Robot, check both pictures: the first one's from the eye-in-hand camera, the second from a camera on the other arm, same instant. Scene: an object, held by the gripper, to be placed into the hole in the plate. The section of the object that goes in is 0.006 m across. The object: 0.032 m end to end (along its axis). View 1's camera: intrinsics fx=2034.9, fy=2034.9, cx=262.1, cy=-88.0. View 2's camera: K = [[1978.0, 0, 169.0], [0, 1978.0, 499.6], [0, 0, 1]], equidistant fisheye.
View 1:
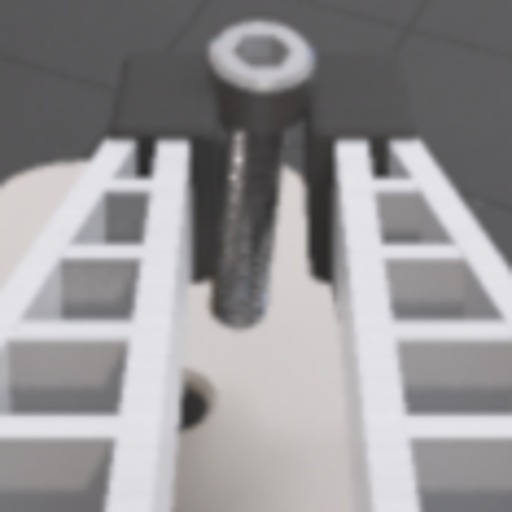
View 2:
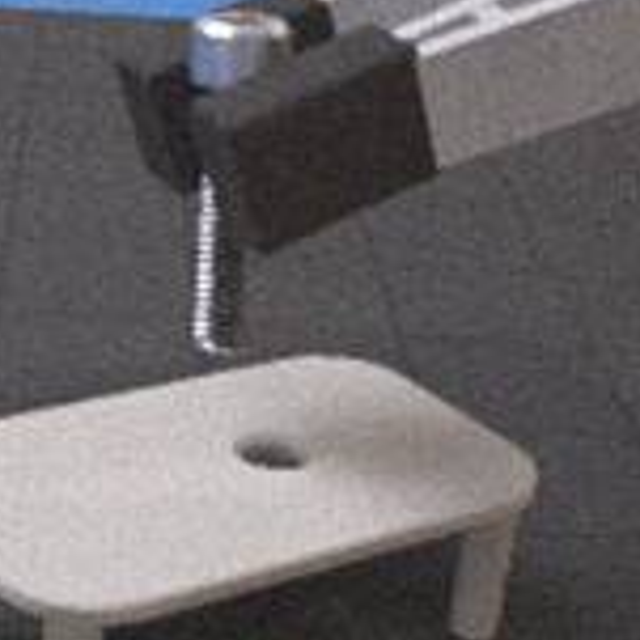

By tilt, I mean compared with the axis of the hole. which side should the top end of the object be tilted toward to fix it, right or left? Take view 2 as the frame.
right
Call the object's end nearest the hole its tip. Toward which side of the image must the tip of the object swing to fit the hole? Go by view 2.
Left
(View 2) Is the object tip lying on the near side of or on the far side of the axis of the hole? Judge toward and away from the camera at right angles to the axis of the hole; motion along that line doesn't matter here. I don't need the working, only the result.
Far side
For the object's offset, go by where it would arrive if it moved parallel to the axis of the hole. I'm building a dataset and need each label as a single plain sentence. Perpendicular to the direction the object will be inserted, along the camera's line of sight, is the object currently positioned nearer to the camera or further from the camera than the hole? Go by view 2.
It is positioned further from the camera.
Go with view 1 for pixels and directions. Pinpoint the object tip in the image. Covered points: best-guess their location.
(237, 309)
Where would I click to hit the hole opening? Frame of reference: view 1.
(174, 399)
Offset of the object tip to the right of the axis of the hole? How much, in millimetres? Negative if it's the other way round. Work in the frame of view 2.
-6.0
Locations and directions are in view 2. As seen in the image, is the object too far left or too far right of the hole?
Too far left
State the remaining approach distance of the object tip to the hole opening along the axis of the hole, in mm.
9.3 mm
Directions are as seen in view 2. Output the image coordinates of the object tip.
(224, 343)
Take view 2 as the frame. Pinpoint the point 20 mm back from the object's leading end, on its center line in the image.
(235, 147)
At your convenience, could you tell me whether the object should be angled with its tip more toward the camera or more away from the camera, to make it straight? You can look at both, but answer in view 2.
Away
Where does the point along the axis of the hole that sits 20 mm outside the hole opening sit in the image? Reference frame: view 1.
(168, 253)
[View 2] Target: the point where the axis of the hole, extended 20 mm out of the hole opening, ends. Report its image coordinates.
(295, 263)
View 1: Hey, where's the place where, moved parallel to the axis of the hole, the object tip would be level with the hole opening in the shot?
(238, 374)
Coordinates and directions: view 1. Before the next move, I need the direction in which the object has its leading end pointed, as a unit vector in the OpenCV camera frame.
[-0.07, 0.82, 0.57]
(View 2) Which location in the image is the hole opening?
(274, 450)
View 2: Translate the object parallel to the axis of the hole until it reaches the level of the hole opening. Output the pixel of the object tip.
(216, 428)
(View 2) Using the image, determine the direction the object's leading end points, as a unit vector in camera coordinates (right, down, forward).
[-0.04, 0.91, 0.41]
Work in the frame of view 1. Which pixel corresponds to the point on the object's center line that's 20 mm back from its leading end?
(252, 155)
